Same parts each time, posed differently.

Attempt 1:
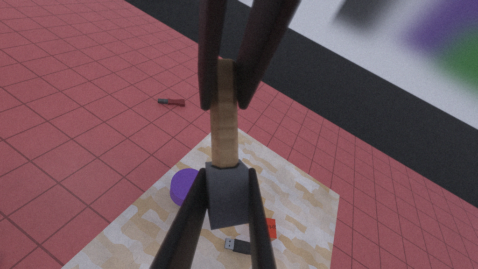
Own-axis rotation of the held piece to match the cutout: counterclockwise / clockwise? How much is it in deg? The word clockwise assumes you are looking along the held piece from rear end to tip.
0°
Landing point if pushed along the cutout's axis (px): (225, 164)
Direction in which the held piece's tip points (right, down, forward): [0.02, 0.99, 0.15]

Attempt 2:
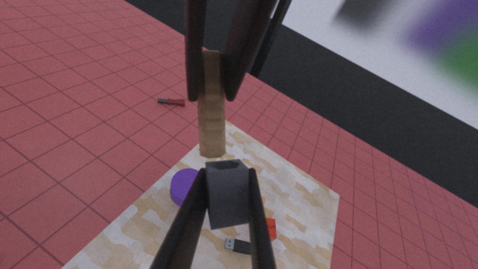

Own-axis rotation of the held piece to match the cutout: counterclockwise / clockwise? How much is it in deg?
2° clockwise
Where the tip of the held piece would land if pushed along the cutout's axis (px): (213, 163)
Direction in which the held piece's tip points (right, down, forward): [0.01, 0.98, 0.18]

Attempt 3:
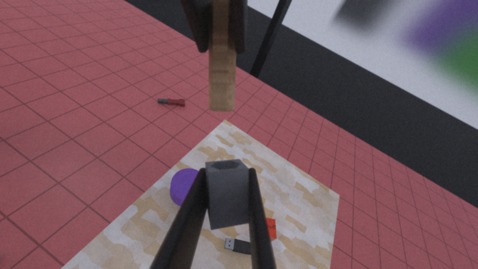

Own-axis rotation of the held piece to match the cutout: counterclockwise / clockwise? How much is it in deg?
20° counterclockwise
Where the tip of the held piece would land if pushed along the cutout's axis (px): (223, 160)
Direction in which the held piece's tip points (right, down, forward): [-0.04, 0.97, 0.24]

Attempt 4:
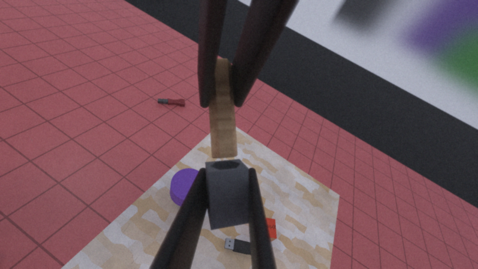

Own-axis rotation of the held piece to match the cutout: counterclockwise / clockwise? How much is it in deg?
0°
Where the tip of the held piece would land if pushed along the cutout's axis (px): (225, 163)
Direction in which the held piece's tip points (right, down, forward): [0.07, 1.00, -0.05]

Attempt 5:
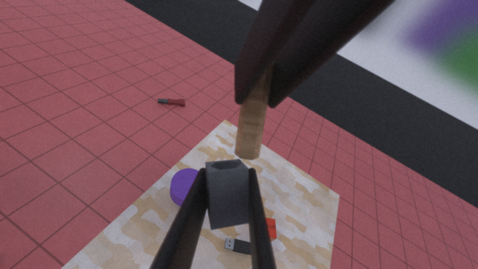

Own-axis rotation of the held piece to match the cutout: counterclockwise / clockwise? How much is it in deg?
18° counterclockwise
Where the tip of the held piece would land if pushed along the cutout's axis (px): (246, 160)
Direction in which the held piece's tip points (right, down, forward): [-0.13, 0.97, 0.21]

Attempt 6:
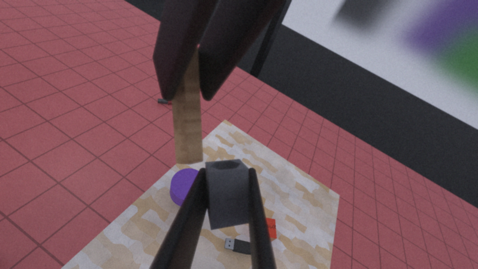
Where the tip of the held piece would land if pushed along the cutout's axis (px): (190, 170)
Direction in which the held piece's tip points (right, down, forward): [0.02, 0.99, 0.15]

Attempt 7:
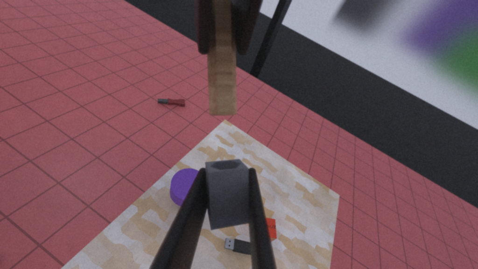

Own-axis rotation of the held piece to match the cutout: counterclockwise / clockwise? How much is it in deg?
0°
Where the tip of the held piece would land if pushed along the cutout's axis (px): (224, 164)
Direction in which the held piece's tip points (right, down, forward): [0.02, 0.99, 0.15]

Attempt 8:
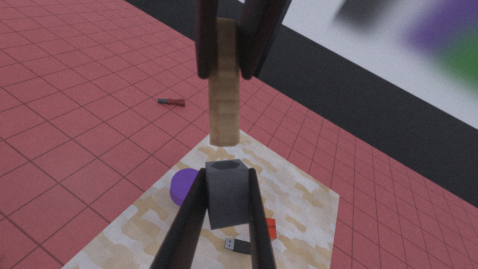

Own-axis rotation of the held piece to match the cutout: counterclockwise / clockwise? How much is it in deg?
1° clockwise
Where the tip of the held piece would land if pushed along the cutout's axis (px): (225, 171)
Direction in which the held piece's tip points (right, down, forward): [0.00, 0.99, 0.16]
